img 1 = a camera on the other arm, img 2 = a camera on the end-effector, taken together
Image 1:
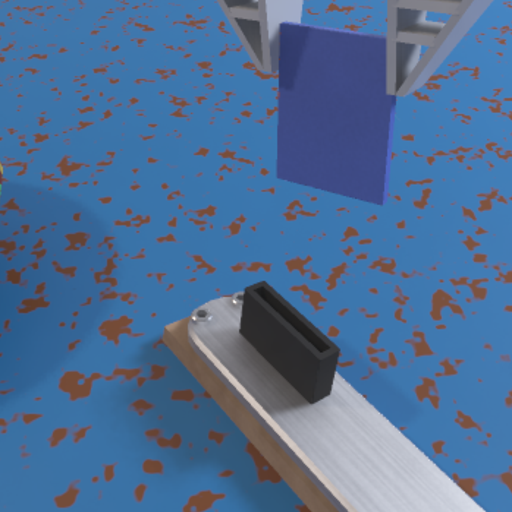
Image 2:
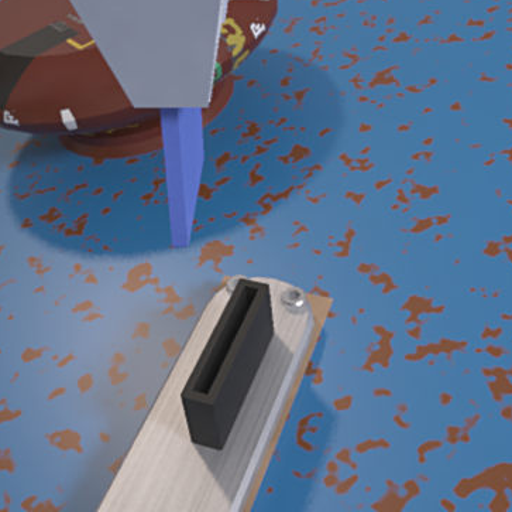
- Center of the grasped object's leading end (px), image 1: (330, 190)
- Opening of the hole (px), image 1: (290, 317)
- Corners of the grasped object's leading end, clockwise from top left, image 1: (276, 178), (281, 175), (387, 202), (382, 206)
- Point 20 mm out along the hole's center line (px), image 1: (302, 247)
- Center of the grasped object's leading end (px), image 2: (189, 199)
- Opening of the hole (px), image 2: (227, 336)
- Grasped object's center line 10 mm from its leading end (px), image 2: (185, 140)
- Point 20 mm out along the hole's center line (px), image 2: (214, 258)
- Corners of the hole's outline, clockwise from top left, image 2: (244, 285), (259, 288), (207, 394), (191, 390)
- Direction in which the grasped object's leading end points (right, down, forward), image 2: [0.00, 0.86, 0.52]
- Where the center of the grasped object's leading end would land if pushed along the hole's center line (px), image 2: (218, 358)
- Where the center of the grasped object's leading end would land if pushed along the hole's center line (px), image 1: (304, 329)
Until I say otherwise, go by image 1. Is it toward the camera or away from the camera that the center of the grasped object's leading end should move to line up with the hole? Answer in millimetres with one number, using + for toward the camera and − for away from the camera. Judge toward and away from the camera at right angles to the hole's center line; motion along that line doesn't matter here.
-3.2
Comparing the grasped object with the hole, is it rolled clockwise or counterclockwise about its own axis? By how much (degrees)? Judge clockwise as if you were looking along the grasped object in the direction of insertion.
Counterclockwise, 19°
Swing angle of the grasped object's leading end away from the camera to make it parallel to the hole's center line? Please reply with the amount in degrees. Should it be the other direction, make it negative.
7
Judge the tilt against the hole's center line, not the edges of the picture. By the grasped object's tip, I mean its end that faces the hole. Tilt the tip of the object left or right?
Left
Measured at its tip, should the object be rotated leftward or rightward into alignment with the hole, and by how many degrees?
Leftward, 7°
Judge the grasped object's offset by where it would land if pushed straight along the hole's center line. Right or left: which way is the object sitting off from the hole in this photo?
right
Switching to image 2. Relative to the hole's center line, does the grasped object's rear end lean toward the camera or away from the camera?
Away
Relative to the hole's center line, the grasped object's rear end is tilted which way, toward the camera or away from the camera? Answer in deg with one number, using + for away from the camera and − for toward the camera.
8
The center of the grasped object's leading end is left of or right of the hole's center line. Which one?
Left
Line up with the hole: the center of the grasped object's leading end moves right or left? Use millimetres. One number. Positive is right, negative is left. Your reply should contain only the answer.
2.3
